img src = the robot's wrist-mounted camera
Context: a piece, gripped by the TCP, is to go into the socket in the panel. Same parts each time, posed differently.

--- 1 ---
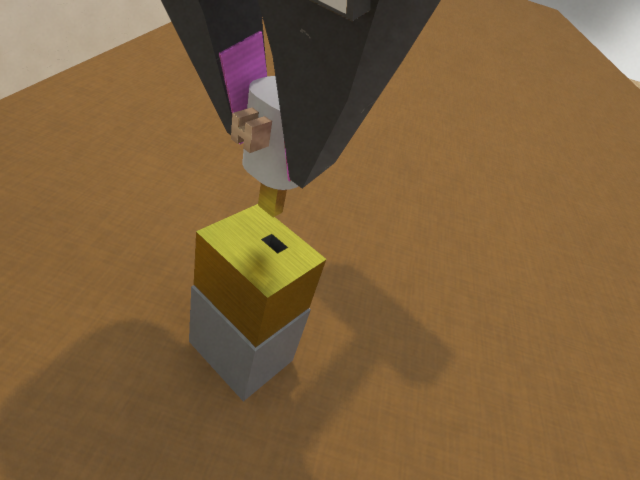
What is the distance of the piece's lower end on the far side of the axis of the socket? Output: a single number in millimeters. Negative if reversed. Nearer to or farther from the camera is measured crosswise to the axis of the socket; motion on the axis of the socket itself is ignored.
3.1
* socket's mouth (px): [274, 243]
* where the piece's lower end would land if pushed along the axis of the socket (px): [265, 234]

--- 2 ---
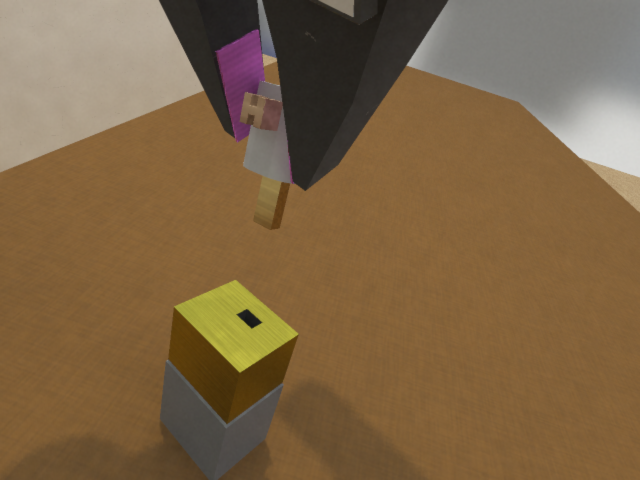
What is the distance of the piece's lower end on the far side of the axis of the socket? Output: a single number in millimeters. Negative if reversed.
0.1
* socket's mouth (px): [249, 318]
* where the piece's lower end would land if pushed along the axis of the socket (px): [244, 317]

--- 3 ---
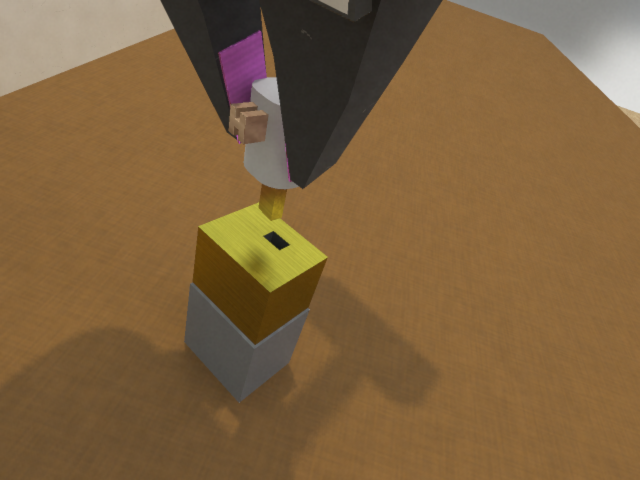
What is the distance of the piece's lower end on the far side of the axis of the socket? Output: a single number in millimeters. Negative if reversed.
0.0
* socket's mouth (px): [276, 240]
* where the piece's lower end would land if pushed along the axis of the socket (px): [264, 237]

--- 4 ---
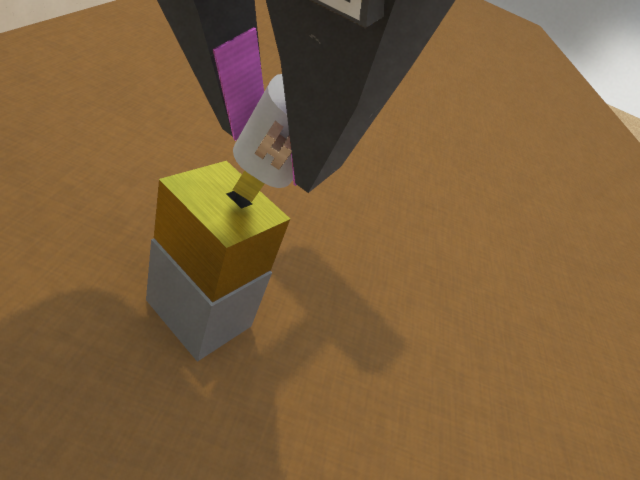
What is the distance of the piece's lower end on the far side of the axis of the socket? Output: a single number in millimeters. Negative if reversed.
-0.8
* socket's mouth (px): [239, 198]
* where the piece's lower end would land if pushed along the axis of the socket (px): [241, 201]

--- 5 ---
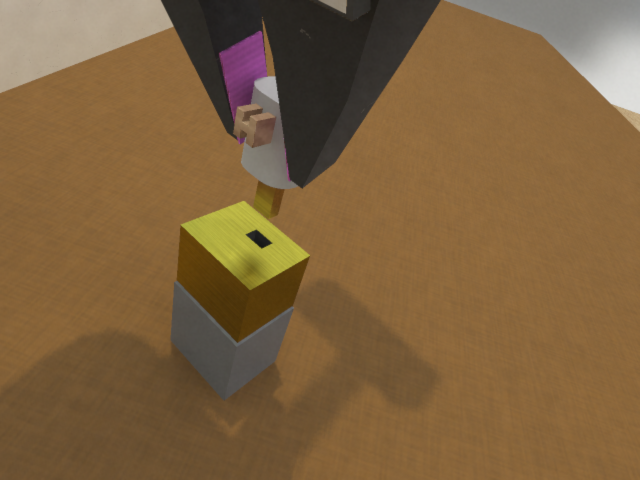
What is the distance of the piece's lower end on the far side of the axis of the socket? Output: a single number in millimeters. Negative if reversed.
0.0
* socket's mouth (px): [259, 238]
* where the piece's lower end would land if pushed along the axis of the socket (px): [259, 238]

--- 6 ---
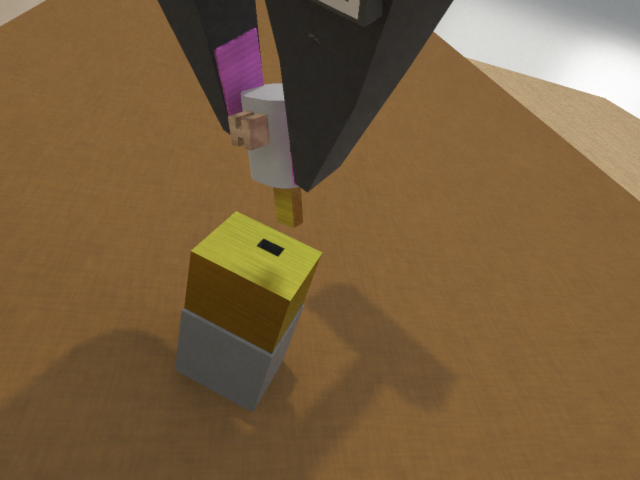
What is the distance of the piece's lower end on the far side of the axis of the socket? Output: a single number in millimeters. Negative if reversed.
-1.1
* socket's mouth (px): [270, 247]
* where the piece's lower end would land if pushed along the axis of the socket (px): [280, 252]

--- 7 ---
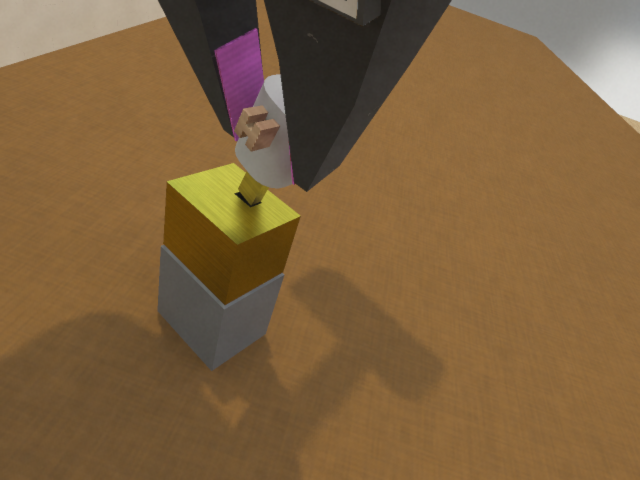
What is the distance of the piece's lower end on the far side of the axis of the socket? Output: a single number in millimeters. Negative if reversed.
-0.1
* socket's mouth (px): [248, 198]
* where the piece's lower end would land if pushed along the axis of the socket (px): [248, 198]

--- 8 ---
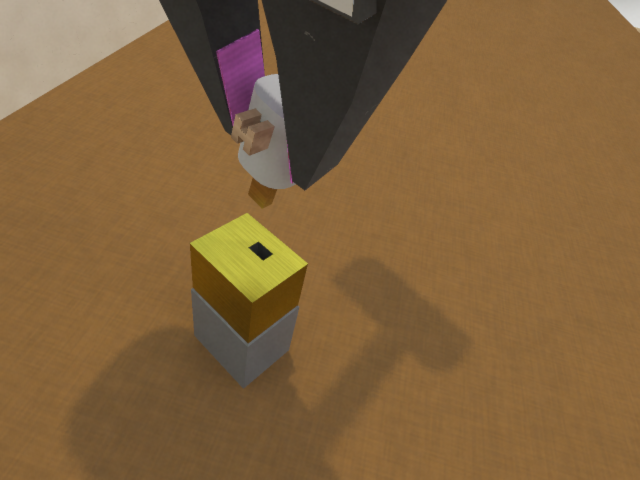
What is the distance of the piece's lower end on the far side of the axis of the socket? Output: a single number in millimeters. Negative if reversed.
-0.5
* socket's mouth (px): [260, 250]
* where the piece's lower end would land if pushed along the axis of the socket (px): [254, 251]
